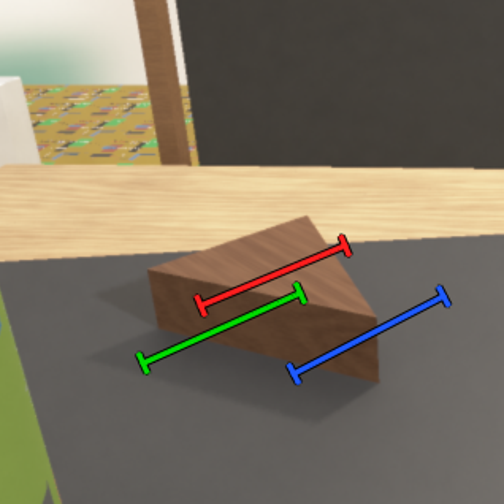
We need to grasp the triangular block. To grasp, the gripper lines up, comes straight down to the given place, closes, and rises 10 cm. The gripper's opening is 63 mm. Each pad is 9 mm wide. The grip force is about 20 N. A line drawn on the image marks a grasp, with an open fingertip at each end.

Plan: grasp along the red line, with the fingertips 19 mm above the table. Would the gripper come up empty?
No
